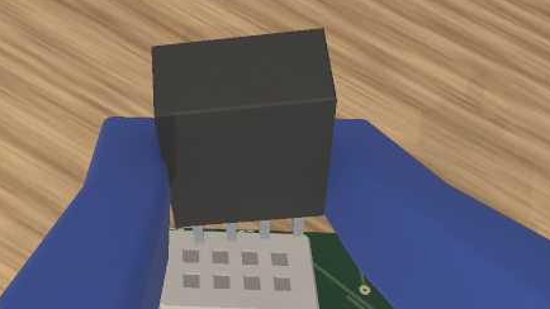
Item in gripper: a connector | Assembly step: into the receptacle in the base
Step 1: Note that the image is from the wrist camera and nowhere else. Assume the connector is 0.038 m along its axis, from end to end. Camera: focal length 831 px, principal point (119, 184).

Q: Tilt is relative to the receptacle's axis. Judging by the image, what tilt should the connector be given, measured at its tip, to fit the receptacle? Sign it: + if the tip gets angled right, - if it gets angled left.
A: -7°
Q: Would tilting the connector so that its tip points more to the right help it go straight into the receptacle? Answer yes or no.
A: no
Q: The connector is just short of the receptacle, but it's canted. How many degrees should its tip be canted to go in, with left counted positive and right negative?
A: +7°
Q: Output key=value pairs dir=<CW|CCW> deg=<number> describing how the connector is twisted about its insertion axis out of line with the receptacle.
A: dir=CCW deg=2
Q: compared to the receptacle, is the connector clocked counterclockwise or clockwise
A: counterclockwise
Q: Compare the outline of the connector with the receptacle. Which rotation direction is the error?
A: Counterclockwise
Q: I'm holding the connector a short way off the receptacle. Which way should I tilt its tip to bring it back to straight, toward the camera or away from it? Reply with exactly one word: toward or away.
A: toward
